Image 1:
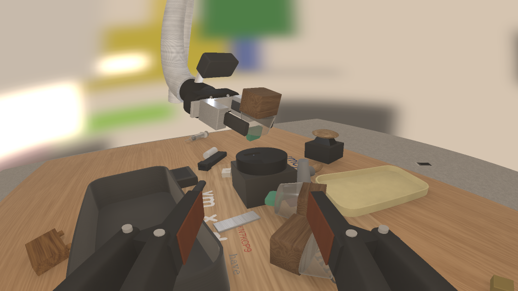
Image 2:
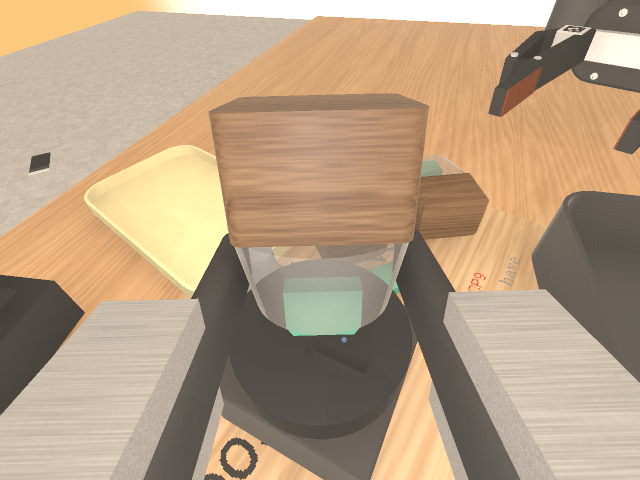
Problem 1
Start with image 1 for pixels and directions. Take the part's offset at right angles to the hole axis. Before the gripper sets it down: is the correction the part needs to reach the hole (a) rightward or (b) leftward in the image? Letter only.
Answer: b

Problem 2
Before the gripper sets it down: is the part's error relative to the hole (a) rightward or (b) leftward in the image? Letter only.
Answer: a

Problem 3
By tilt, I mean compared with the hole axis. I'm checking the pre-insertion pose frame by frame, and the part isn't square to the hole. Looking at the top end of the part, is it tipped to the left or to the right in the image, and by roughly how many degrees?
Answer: To the right, about 12°

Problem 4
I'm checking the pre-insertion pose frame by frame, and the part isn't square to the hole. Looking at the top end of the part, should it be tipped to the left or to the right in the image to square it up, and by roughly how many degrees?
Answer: To the left, about 12°

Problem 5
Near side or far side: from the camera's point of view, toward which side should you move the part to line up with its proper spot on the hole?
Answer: Near side

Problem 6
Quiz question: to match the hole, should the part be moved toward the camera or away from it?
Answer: Toward it

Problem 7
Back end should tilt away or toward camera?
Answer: away

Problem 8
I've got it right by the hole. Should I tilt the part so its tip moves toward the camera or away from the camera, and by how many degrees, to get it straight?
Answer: Tip toward the camera, 13°

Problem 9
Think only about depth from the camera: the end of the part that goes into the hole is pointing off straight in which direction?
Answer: Away from the camera

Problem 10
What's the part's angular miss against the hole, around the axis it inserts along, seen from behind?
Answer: 29 degrees counterclockwise
